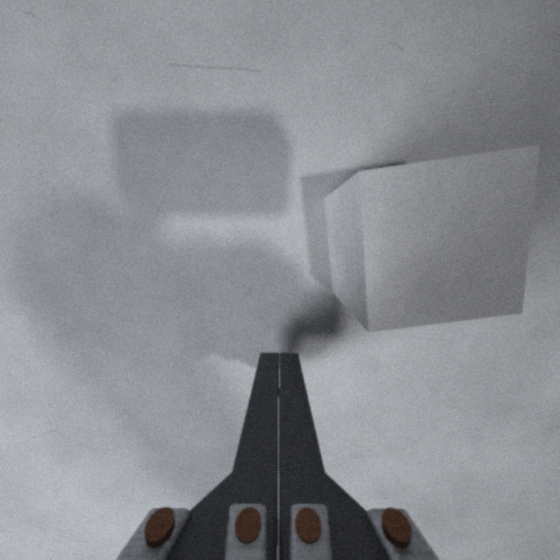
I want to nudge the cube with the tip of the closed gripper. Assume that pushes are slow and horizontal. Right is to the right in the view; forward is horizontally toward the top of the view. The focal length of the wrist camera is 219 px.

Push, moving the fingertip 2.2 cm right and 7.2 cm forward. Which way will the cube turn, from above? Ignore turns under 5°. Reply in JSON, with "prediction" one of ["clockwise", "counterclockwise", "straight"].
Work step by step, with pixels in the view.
The push goes from (279, 370) to (336, 200).
In the view, it goes mostly up.
The center of mass is at (401, 243). Projected to the push's height, it's at (388, 241).
The push's line passes left of the center of mass.
Pushing up, left of the center of mass, turns it clockwise.
Answer: {"prediction": "clockwise"}

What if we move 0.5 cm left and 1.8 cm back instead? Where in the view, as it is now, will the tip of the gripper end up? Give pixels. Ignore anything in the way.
(267, 403)

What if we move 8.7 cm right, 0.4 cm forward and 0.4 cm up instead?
(481, 368)
